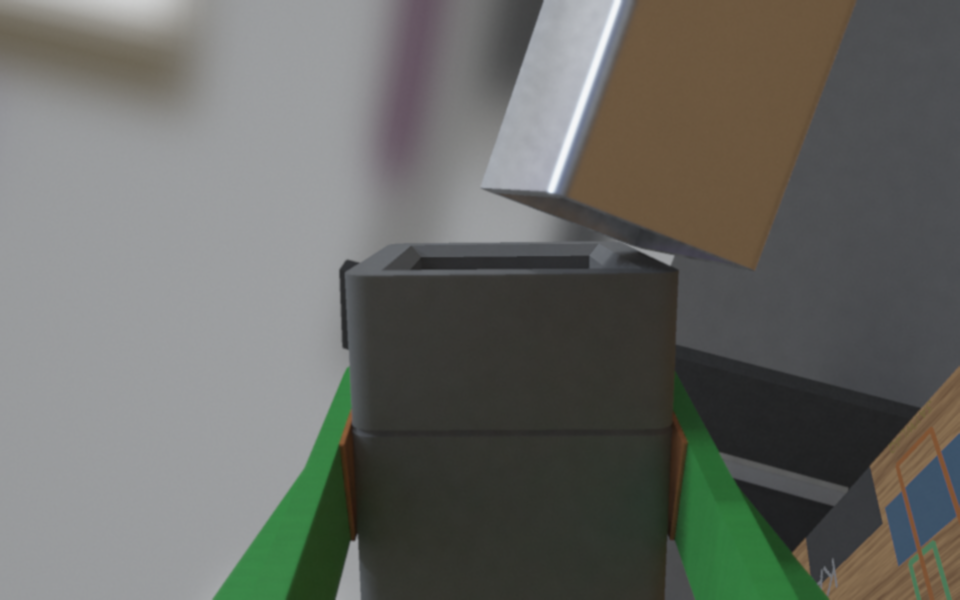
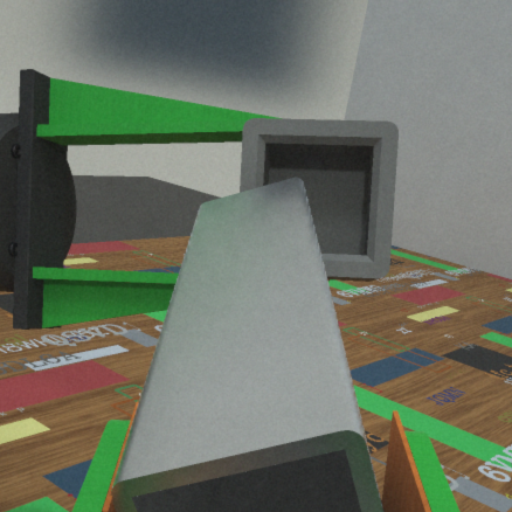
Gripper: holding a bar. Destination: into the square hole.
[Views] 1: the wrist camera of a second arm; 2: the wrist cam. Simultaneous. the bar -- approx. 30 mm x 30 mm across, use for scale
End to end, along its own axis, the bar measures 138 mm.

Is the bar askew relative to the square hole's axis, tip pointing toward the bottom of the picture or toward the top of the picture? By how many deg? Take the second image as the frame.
Up, 20 degrees

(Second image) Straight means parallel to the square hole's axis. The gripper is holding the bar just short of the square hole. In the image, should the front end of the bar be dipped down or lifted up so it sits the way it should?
down

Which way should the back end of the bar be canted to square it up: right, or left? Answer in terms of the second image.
It should be canted left.

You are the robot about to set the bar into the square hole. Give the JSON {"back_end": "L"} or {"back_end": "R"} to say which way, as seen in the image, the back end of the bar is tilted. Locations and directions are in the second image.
{"back_end": "R"}

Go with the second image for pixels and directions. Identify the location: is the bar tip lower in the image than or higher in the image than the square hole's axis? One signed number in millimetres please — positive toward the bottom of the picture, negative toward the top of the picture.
+12

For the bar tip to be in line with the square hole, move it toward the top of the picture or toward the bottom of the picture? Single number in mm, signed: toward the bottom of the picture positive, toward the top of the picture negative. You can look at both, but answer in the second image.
-12

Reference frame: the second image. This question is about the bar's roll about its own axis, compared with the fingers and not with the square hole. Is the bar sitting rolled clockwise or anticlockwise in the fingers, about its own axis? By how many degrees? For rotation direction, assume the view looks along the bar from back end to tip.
Anticlockwise, 17 degrees

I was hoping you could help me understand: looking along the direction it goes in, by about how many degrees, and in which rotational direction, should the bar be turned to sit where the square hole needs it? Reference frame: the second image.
17° clockwise

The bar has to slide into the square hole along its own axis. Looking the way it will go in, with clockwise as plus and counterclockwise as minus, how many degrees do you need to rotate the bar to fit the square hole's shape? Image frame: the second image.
+17°
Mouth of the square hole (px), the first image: (507, 254)
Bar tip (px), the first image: (605, 225)
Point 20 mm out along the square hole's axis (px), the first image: (506, 126)
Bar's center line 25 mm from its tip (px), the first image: (668, 50)
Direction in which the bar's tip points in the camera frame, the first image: [-0.33, 0.94, 0.08]
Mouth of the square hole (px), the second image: (315, 198)
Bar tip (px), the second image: (263, 240)
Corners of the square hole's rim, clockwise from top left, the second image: (264, 141), (374, 144), (367, 255), (259, 250)
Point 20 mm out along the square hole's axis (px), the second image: (314, 188)
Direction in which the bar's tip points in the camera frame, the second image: [0.04, -0.41, 0.91]
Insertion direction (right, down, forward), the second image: [0.13, -0.07, 0.99]
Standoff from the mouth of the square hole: 5 mm
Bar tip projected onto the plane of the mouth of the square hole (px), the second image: (264, 242)
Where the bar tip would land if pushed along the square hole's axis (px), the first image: (604, 265)

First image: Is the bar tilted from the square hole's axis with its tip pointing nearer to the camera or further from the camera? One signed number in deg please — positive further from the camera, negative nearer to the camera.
-8

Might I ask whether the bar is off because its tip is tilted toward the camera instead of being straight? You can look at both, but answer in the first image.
Yes
